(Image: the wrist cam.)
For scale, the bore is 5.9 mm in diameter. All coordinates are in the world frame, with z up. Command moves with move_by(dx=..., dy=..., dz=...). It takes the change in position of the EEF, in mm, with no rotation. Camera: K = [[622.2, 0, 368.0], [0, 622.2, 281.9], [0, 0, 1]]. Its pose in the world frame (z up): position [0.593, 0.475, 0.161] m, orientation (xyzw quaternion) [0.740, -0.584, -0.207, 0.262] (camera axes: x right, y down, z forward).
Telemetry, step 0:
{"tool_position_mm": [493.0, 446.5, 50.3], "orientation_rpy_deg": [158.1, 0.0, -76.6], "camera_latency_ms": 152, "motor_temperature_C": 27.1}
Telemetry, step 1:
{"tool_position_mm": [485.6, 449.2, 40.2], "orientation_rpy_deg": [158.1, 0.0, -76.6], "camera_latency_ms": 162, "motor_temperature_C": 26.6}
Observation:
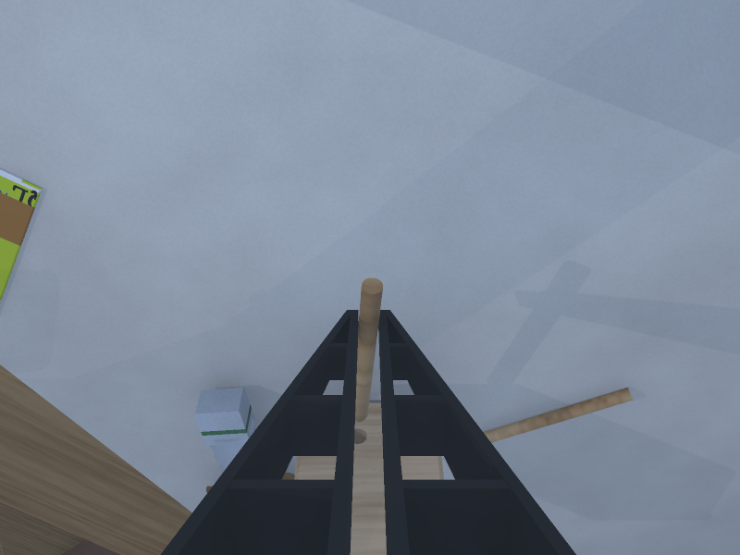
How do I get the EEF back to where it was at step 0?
move_by(dx=7.4, dy=-2.7, dz=10.1)
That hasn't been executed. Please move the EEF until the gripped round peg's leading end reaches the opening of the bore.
move_by(dx=-6.2, dy=-1.0, dz=2.0)
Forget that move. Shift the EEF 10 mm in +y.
move_by(dx=0.0, dy=10.0, dz=0.0)
